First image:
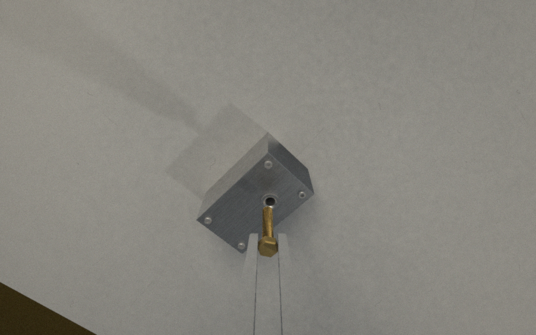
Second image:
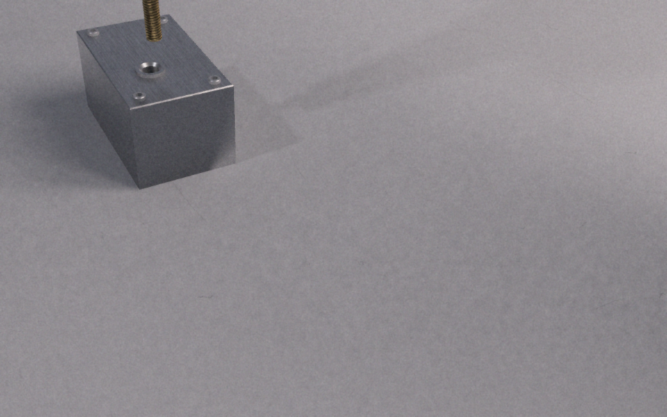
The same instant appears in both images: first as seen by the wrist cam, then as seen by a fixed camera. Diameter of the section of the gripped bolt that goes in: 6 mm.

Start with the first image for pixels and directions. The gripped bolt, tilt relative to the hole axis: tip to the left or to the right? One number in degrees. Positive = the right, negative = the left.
-1

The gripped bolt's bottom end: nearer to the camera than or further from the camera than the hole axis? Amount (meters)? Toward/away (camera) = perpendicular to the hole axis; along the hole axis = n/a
0.0019 m nearer

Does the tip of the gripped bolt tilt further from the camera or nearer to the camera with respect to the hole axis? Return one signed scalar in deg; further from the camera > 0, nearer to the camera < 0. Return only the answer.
0
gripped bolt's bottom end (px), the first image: (267, 210)
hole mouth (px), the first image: (270, 202)
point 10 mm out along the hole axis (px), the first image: (270, 211)
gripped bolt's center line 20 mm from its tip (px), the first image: (267, 231)
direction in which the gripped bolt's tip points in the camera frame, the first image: [-0.01, -0.43, 0.90]
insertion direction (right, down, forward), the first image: [0.00, -0.43, 0.90]
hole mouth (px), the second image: (150, 67)
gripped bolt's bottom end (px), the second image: (154, 38)
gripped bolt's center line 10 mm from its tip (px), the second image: (151, 13)
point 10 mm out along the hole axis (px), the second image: (147, 43)
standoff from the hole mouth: 0.0117 m
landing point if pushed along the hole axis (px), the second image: (156, 66)
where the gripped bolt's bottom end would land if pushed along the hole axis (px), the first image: (267, 200)
